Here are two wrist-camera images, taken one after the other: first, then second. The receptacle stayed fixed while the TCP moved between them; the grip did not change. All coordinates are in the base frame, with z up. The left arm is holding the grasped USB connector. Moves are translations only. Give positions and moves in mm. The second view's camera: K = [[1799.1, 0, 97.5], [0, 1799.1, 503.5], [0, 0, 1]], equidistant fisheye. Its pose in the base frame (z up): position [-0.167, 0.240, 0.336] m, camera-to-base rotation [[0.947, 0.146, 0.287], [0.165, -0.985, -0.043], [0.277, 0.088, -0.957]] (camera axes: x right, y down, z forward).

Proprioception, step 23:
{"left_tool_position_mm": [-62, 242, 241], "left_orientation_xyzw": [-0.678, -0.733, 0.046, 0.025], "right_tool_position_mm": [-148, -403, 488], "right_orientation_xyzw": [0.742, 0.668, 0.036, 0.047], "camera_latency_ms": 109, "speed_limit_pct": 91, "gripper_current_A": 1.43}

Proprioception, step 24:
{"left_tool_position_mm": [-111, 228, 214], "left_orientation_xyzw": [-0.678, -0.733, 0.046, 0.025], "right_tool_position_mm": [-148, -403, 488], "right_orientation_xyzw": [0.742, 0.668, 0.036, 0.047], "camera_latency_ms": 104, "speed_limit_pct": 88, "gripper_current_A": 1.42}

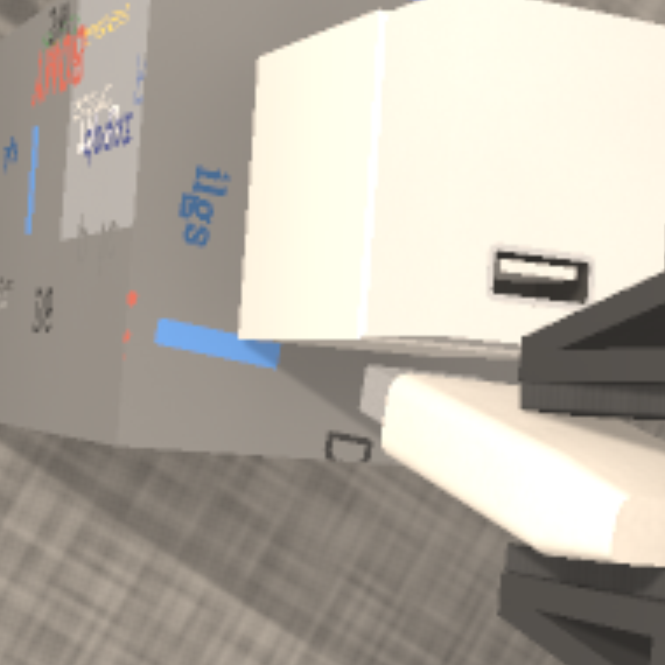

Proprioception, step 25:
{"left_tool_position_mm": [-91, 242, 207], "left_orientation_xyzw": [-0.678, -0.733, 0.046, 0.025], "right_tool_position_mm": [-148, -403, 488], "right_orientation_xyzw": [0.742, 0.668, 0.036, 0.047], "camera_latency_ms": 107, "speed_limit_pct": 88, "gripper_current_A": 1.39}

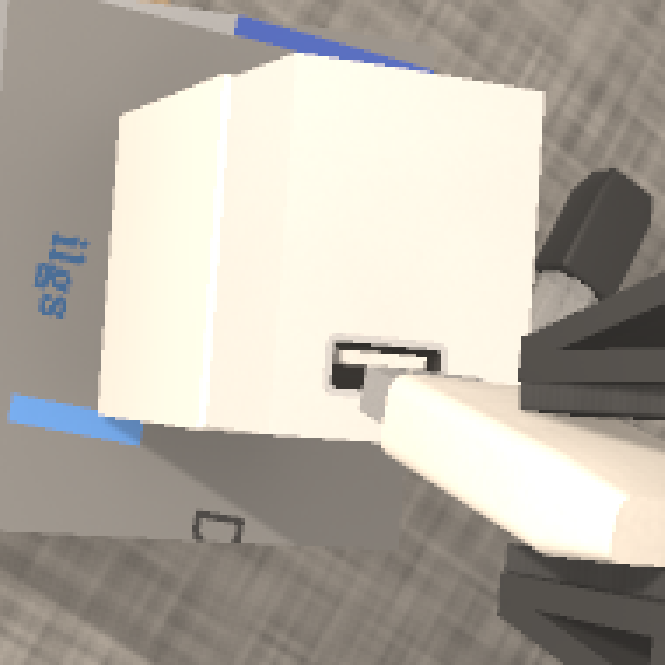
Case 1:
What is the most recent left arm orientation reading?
[-0.678, -0.733, 0.046, 0.025]
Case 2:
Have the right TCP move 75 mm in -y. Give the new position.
[-148, -478, 488]
